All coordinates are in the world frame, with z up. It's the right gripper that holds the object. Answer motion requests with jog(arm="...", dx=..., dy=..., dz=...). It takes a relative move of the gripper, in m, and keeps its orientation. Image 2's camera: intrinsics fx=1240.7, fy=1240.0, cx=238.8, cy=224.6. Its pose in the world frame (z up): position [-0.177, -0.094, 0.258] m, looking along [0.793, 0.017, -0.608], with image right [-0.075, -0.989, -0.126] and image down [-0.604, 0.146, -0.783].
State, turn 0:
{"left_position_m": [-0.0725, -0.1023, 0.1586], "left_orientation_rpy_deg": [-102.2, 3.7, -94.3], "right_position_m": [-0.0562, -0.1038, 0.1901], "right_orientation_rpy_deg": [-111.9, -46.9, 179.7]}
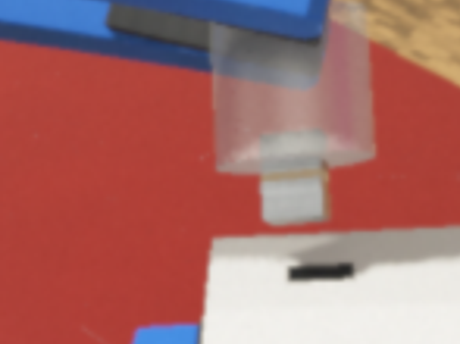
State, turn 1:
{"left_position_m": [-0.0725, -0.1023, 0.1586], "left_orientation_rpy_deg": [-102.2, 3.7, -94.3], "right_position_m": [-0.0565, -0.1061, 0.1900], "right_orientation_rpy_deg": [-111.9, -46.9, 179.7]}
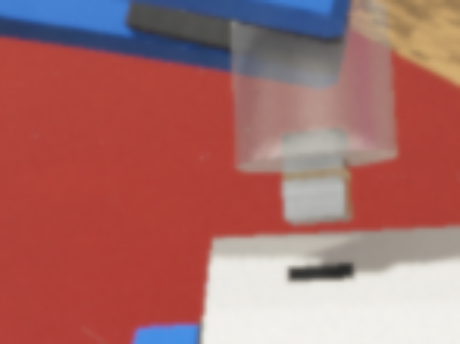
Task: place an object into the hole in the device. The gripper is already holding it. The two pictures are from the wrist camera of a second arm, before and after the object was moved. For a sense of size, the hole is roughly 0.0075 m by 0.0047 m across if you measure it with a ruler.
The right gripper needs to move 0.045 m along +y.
jog(arm="right", dx=0.0000, dy=0.0450, dz=0.0000)
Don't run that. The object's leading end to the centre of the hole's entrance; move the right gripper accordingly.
jog(arm="right", dx=-0.0018, dy=0.0006, dz=-0.0059)
